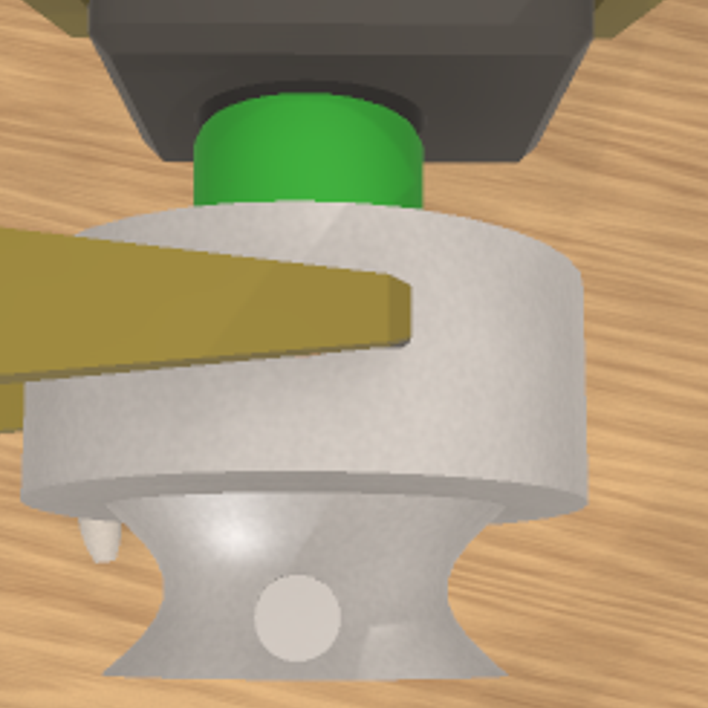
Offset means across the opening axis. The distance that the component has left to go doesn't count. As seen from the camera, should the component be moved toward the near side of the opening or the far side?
far

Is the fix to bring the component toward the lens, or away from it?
Away from the lens, 3.9 mm.

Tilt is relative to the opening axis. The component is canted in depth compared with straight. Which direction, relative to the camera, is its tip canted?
Away from the camera
